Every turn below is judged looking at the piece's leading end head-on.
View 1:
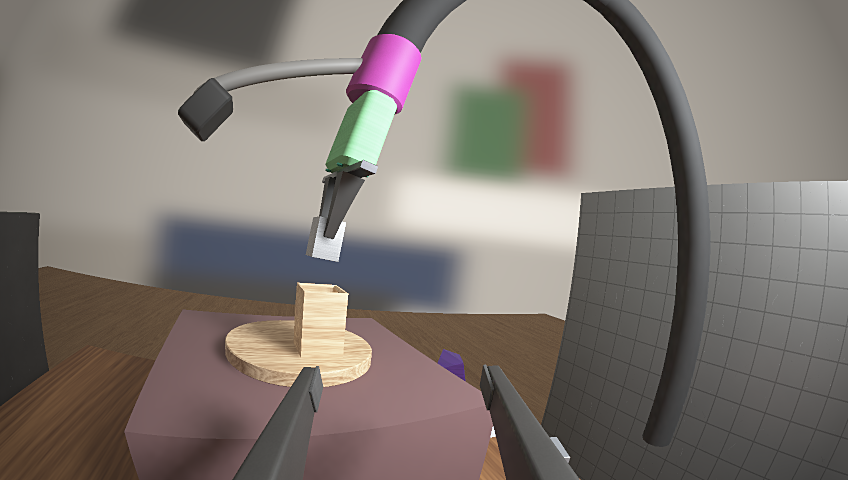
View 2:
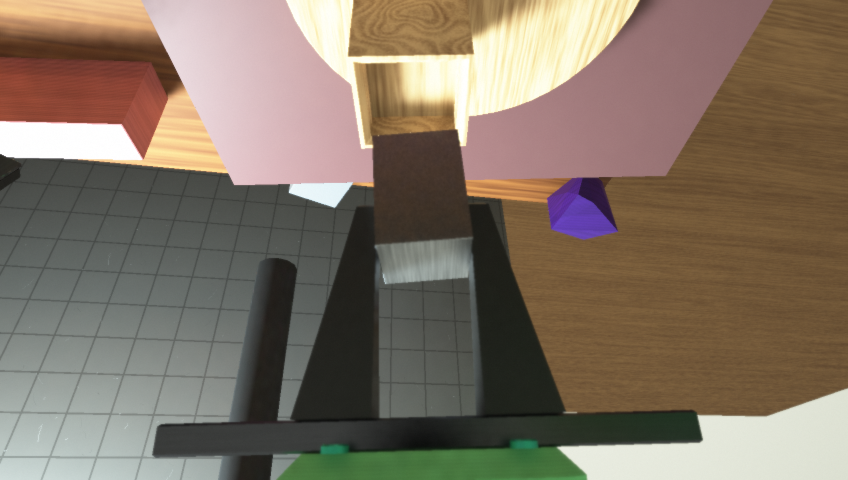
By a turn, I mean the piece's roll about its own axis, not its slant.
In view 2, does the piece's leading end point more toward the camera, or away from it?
away
